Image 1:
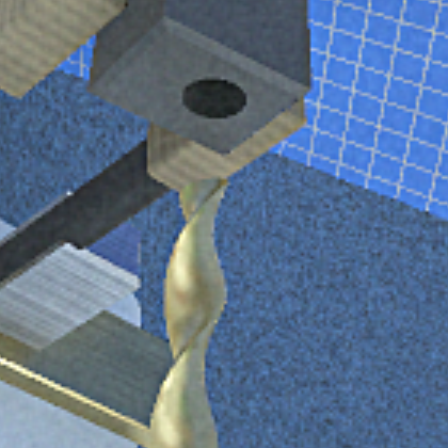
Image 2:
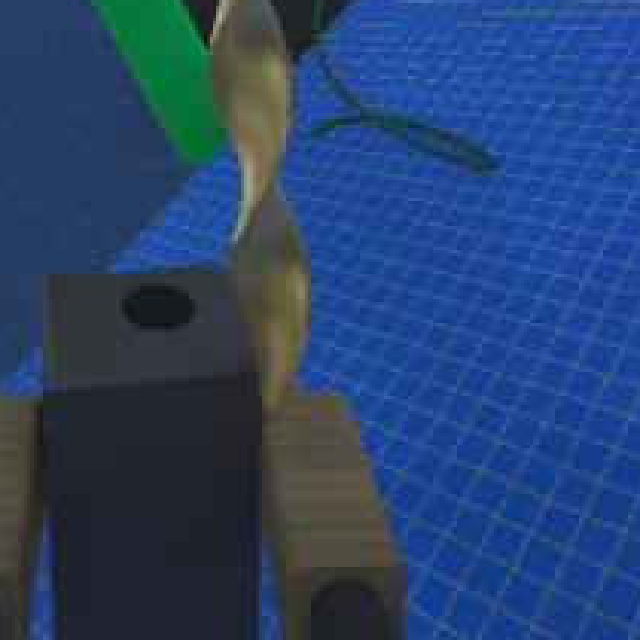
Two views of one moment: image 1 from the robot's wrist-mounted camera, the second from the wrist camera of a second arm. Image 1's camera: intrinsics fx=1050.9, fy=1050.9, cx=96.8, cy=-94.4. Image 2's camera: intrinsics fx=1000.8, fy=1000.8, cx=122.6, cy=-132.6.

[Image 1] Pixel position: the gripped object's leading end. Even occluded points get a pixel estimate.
x=203, y=189

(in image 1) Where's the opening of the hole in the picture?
x=213, y=98

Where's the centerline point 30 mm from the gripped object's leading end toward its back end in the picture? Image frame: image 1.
x=186, y=398

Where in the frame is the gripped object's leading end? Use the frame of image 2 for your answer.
x=278, y=382

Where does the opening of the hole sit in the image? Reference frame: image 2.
x=158, y=306

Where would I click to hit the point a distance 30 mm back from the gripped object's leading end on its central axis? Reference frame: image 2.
x=250, y=82

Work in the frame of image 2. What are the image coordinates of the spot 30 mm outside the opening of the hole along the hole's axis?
x=156, y=49

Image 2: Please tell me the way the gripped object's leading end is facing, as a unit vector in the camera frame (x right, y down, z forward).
[0.11, 0.99, 0.12]

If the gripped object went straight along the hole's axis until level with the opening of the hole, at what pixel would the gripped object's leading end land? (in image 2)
x=278, y=397

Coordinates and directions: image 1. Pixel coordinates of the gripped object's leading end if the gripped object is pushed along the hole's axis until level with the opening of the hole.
x=204, y=179

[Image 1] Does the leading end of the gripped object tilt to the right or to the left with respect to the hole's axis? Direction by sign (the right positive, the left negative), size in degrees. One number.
+1

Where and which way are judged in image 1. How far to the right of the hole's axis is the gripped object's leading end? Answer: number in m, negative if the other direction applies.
-0.0008

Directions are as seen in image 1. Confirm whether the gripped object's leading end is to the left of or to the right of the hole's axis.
left

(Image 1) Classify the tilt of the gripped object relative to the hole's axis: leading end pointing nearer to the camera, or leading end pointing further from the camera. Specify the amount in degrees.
further, 7°

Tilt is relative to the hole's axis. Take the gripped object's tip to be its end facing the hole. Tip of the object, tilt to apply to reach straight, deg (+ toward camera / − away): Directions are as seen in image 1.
7°

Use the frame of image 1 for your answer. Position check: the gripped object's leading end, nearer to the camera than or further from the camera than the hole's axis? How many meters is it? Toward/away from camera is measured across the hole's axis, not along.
further, 0.0179 m

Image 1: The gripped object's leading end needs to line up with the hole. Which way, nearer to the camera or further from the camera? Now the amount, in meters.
nearer, 0.0179 m

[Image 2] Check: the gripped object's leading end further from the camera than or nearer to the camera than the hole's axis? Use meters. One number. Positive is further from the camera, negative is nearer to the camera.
-0.0131
